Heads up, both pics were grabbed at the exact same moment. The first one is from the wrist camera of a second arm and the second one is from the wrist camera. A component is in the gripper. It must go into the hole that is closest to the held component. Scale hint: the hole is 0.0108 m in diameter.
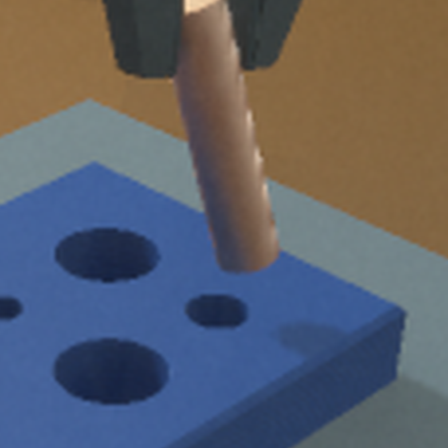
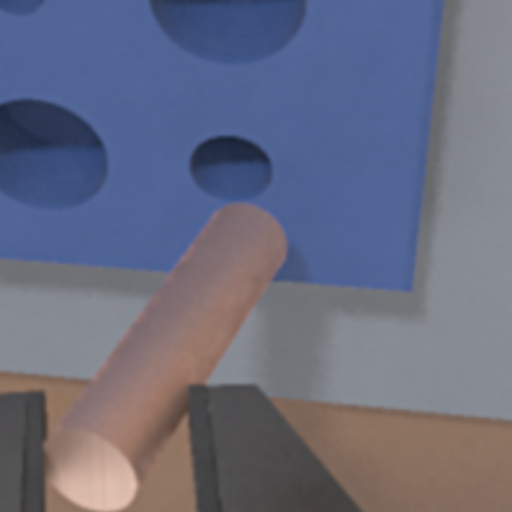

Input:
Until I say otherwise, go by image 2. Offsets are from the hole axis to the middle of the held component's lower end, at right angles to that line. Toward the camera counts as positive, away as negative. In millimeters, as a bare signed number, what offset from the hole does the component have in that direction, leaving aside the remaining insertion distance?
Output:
-2.0
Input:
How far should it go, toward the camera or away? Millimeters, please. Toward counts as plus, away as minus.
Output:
+2.0 mm
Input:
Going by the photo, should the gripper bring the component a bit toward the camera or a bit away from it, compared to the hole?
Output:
A bit toward the camera, 2.0 mm.
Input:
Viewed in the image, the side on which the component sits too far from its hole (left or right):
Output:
Right
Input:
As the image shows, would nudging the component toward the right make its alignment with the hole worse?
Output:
Yes
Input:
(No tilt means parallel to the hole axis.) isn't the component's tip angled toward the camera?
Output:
no
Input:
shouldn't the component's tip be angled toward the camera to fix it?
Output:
yes
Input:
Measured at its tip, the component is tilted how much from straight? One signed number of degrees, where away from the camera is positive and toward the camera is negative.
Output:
+8°
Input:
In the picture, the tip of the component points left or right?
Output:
right
